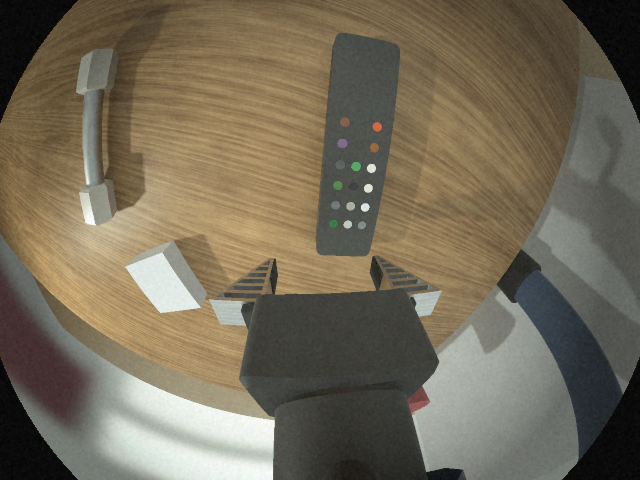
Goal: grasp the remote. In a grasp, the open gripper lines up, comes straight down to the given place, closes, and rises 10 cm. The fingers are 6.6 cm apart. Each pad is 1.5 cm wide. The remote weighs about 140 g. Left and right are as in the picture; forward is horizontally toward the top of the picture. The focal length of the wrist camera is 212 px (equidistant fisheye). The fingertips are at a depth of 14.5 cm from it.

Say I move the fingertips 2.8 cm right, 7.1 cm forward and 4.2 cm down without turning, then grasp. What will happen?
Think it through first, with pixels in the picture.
Open fingertips: (314, 151) and (399, 155)
Their height above the table: 1.5 cm
Way in: clear.
The fingers overlap it by 0.5 cm from their tips.
Width at the pads: 4.8 cm
Once gripped, the pads press on it head-on.
Weight: about 140 g
Center of mass: (355, 149), 0.1 cm horizontally from the middle of where it's gripped
The pads can hold that.
Answer: It's held firmly, and lifts cleanly.

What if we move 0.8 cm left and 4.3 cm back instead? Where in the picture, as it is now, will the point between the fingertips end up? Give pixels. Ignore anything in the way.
(313, 308)

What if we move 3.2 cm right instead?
(370, 264)
